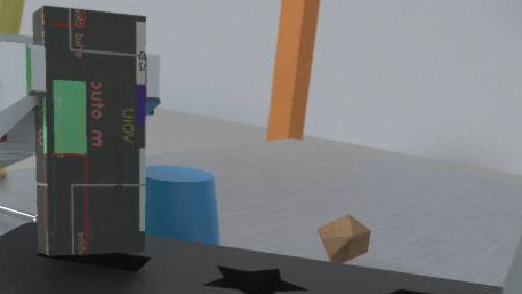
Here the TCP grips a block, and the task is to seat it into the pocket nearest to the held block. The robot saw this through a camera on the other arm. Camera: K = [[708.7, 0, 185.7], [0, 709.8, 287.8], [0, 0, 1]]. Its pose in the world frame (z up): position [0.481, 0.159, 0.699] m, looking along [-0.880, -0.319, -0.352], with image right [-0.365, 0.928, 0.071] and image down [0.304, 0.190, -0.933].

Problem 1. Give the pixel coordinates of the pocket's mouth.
[94, 256]
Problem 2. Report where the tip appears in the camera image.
[91, 251]
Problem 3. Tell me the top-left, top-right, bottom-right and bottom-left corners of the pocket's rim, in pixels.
[35, 255], [56, 242], [152, 257], [136, 272]
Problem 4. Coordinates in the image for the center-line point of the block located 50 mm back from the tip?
[90, 121]
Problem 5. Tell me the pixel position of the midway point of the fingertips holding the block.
[97, 74]
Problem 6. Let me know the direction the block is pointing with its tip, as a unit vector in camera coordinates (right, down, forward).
[-0.01, 0.98, 0.17]
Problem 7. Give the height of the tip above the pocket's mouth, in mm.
3.3 mm
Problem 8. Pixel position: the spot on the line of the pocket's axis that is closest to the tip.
[94, 248]
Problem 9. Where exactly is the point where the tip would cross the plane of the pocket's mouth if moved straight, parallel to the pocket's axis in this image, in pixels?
[91, 259]
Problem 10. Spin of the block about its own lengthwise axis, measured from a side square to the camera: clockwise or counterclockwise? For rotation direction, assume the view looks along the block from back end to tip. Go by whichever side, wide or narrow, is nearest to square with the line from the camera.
counterclockwise
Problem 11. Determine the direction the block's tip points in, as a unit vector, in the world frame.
[0.15, 0.12, -0.98]
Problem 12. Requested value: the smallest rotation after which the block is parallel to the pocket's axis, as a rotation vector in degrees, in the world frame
[-7, 9, 0]
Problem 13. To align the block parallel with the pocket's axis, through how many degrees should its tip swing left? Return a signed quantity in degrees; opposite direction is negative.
2
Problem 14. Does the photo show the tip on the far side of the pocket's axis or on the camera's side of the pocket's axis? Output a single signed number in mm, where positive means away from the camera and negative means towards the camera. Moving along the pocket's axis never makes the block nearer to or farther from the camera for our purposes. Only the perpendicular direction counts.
-3.3
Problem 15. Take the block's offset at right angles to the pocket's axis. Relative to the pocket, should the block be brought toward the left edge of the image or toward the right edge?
It should be brought toward the right edge.
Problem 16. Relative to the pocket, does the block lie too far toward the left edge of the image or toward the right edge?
It lies too far toward the left edge.
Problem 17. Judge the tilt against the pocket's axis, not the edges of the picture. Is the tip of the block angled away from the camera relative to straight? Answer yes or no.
no
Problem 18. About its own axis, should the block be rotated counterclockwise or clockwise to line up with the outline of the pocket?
clockwise
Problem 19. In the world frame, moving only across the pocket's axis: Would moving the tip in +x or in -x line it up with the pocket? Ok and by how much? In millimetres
-x, 3.5 mm
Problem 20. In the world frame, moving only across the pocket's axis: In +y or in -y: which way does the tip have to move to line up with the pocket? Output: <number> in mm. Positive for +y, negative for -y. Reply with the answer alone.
-0.5
